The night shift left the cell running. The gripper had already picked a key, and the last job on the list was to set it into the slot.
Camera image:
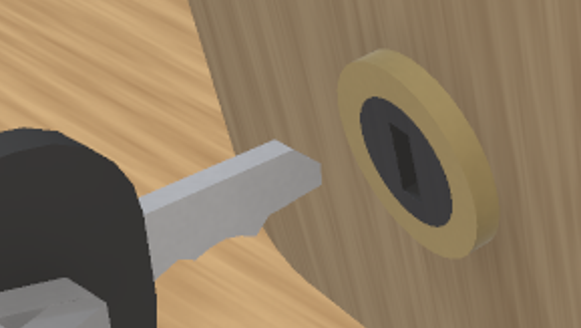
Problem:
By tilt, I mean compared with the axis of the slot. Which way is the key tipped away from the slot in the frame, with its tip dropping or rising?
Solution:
dropping
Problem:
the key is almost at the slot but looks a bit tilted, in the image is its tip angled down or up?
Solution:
its tip is angled down.
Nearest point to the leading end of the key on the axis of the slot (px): [345, 196]
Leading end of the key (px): [312, 169]
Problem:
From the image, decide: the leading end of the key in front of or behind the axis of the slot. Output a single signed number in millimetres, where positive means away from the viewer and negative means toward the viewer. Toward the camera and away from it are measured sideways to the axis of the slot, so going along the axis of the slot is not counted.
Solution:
3.6
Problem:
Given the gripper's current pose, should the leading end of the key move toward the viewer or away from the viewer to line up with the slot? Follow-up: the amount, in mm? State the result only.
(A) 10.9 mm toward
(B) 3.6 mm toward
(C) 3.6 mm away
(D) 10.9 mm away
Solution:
B
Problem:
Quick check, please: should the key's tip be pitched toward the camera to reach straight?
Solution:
Yes
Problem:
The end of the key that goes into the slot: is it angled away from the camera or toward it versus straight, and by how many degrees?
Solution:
Away from the camera, 13°
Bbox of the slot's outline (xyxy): [389, 121, 422, 203]
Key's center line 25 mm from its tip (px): [78, 275]
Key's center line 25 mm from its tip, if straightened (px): [66, 298]
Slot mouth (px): [405, 163]
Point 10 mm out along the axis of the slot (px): [318, 210]
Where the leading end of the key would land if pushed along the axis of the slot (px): [372, 137]
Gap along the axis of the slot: 7.0 mm
